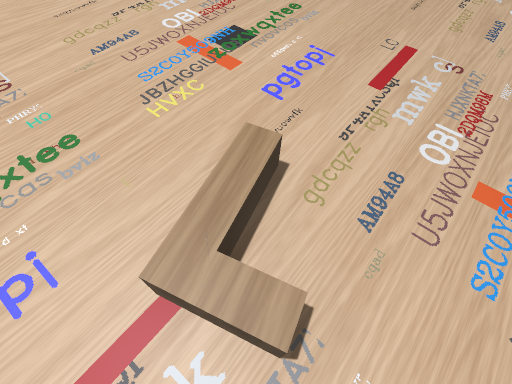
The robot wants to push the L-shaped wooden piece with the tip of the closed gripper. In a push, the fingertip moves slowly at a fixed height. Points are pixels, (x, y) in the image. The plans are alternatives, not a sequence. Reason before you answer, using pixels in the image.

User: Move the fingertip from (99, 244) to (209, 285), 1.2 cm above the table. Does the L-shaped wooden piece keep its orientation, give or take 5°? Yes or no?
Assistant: Center of mass: (230, 232)
Looking along the push, its line passes 2.9 cm right of the center of mass.
Pushing on the right turns it counterclockwise.
Answer: No

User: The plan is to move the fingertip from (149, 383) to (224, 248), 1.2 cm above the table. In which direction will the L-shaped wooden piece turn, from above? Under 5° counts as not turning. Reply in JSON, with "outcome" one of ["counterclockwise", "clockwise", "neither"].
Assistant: Center of mass: (230, 232)
The line of the push goes through the center of mass.
That leaves almost no lever to turn it.
Answer: {"outcome": "neither"}

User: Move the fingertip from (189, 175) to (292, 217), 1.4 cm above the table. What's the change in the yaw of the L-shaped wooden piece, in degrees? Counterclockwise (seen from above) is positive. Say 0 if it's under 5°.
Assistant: Center of mass: (230, 232)
Looking along the push, its line passes 2.4 cm left of the center of mass.
Pushing on the left turns it clockwise.
Answer: -47

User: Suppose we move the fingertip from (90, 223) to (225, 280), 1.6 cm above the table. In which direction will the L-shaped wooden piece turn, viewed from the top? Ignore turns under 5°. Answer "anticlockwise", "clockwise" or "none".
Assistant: Center of mass: (230, 232)
Looking along the push, its line passes 2.5 cm right of the center of mass.
Pushing on the right turns it counterclockwise.
Answer: anticlockwise

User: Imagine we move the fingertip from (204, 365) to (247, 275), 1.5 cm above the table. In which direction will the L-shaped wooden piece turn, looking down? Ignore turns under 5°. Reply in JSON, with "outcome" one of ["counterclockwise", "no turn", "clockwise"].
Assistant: Center of mass: (230, 232)
Looking along the push, its line passes 1.9 cm right of the center of mass.
Pushing on the right turns it counterclockwise.
Answer: {"outcome": "counterclockwise"}
